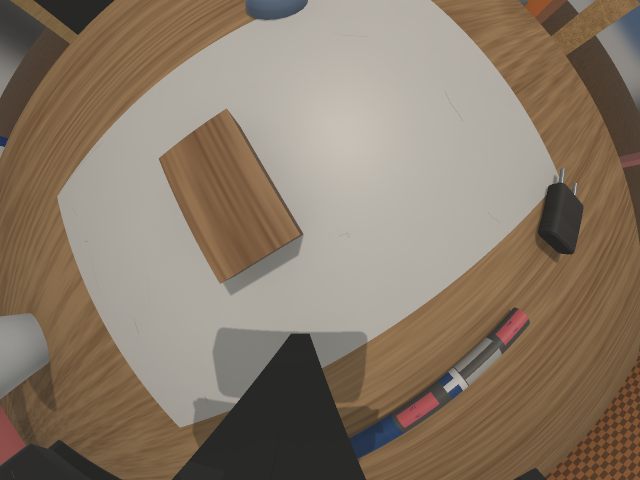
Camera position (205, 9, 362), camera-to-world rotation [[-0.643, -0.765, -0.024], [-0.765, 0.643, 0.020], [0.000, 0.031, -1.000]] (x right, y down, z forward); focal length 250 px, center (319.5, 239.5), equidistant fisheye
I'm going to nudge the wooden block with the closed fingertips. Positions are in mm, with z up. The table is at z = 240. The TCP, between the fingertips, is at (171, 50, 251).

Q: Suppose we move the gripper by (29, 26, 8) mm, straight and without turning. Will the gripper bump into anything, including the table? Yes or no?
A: No
